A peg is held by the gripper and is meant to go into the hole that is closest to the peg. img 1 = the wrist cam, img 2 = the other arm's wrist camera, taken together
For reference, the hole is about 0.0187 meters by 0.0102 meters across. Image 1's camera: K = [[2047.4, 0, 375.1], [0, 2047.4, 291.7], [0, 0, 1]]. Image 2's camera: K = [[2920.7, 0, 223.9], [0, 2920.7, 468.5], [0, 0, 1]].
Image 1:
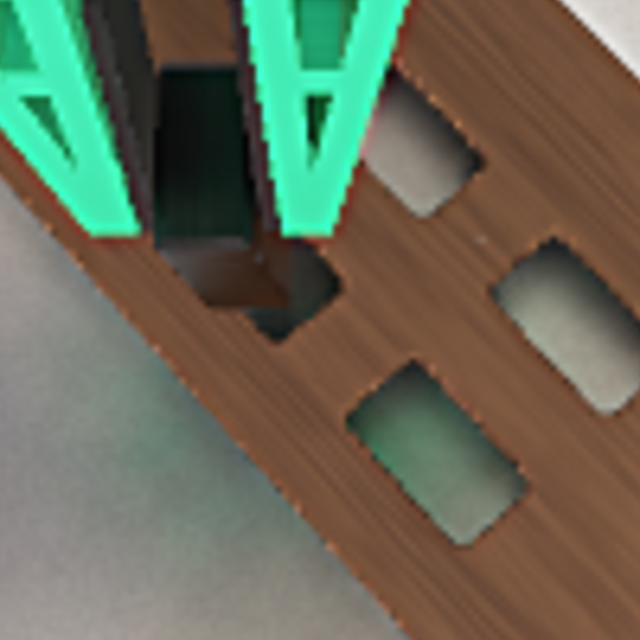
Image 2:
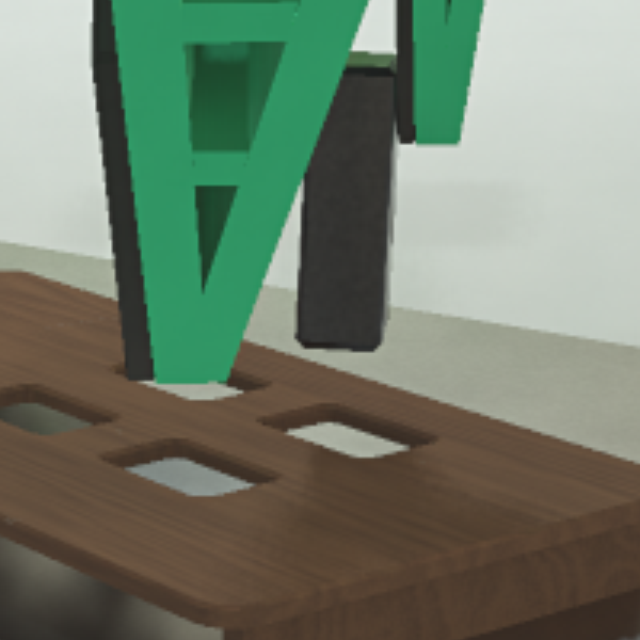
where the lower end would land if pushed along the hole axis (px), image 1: (257, 253)
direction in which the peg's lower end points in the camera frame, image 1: [0.08, 0.19, 0.98]
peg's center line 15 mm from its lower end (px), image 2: (349, 194)
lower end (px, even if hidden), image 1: (250, 226)
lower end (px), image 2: (342, 336)
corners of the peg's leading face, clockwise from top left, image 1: (215, 152), (285, 150), (284, 300), (214, 302)
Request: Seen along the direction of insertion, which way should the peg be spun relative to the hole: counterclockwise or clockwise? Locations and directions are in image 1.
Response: It should be spun counterclockwise.
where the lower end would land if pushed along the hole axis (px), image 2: (343, 428)
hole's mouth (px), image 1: (254, 250)
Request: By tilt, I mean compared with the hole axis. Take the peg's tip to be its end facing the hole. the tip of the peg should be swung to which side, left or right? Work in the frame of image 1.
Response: left
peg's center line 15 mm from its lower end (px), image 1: (227, 190)
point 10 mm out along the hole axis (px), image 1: (247, 223)
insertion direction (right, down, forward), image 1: [0.02, 0.26, 0.97]
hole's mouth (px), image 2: (346, 429)
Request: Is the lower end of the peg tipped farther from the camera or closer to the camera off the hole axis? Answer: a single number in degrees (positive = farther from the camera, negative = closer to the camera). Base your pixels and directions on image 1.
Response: 3
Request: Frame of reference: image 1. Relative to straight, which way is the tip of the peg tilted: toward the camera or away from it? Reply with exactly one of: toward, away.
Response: away
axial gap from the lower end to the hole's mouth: 10.0 mm
